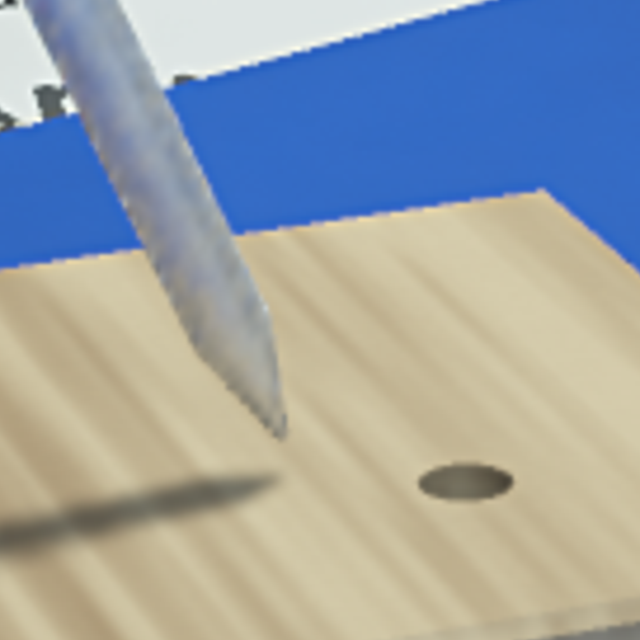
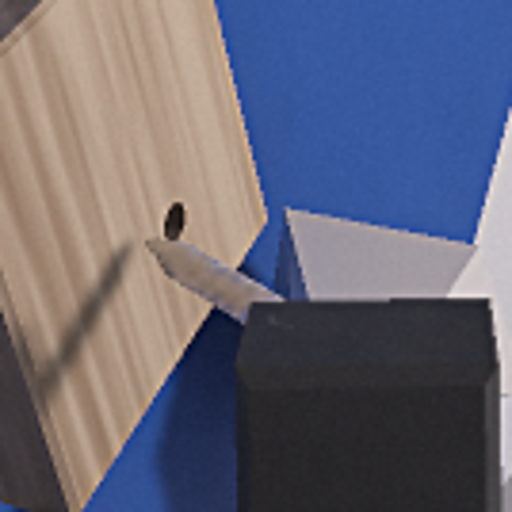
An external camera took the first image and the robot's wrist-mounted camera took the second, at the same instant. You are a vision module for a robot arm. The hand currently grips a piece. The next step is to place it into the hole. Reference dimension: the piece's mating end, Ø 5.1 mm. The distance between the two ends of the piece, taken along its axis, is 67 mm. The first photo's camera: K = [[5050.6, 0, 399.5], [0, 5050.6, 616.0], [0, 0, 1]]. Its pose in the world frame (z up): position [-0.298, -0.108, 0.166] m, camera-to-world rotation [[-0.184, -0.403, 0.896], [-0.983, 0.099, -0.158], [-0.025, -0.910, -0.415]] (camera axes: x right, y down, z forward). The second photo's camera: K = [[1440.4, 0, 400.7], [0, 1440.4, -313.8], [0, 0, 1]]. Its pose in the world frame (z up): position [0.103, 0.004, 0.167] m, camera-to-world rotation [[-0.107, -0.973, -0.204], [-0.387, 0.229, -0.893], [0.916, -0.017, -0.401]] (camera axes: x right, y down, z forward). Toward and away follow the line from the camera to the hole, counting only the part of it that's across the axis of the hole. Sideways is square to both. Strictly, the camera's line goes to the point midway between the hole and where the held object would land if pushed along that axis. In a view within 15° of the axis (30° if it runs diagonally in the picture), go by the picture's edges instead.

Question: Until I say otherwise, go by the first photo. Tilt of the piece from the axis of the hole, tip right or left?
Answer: right

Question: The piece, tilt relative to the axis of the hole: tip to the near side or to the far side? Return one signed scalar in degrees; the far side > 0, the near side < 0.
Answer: 4

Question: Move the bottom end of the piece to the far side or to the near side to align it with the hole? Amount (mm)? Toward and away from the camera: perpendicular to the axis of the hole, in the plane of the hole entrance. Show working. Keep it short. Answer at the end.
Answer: The first photo: tip at (283, 438), hole at (465, 482)
The second photo: tip at (146, 241), hole at (174, 222)
Let g be the gap along the axis, d the offset away from the first photo's camera, and s the offset to the right in the first photo
s ≈ -11.1 mm
In the first photo it looks 2.9 mm out along the axis: 0.92 g + 0.39 d + 0.01 s = 2.9
In the second photo it looks 3.0 mm across the axis (down is positive): -0.89 d - 0.45 s = 3.0
Solving: g = 2.3 mm, d = 2.2 mm
Answer: 2.2 mm to the near side

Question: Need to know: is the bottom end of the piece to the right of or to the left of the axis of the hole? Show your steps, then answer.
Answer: Tip at (283, 438), hole at (465, 482)
Gap along the axis ≈ 2.4 mm
Pushed straight in, it lands at (284, 474)
Its miss has a component of 180.6 px left
Scale that way ≈ 16.33 px/mm
Offset = 180.6 / 16.33 = 11.1 mm
Answer: left
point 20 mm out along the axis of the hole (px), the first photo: (459, 172)
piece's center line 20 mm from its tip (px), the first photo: (149, 162)
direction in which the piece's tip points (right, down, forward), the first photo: [0.39, 0.80, 0.45]
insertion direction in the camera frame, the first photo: [0.02, 0.91, 0.41]
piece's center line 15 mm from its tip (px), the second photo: (210, 278)
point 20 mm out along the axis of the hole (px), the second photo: (290, 240)
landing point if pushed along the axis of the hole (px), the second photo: (133, 238)

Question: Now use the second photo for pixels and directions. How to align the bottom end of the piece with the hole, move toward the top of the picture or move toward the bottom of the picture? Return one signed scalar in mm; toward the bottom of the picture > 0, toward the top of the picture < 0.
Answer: -3.1

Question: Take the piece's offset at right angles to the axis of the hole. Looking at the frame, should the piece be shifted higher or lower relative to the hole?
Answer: Higher
